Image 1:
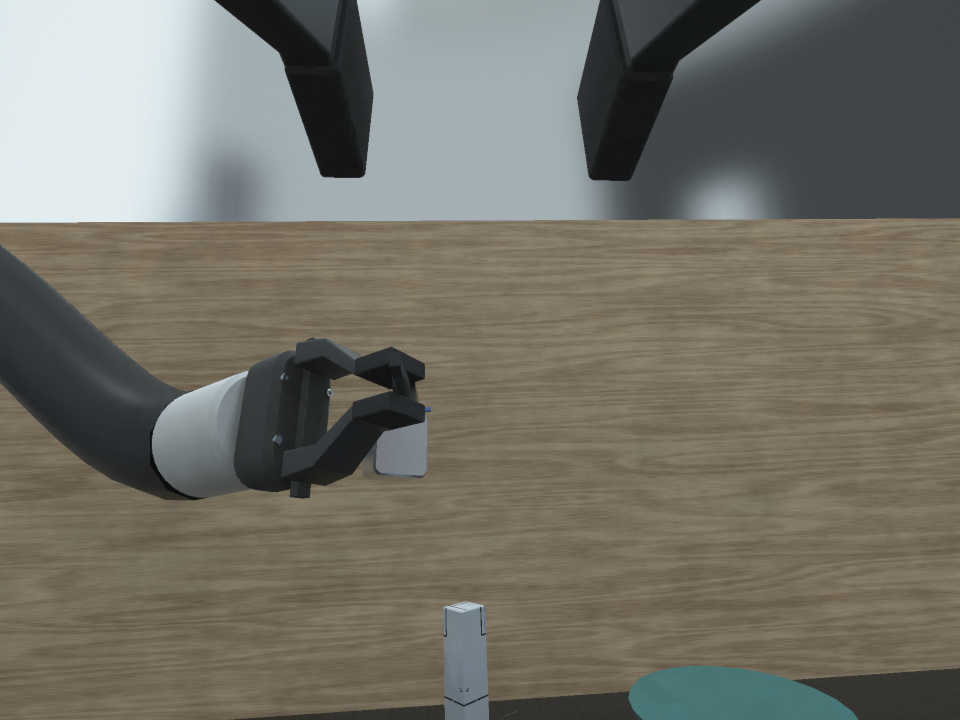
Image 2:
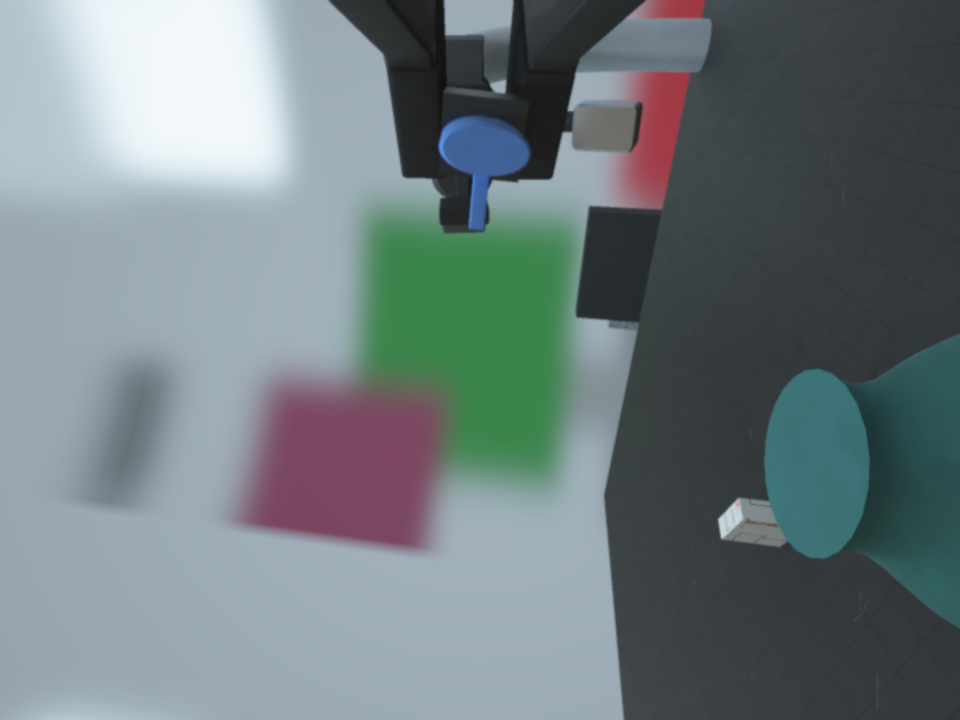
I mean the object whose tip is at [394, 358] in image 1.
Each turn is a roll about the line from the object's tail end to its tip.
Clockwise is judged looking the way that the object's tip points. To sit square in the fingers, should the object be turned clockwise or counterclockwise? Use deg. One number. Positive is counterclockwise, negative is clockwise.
5
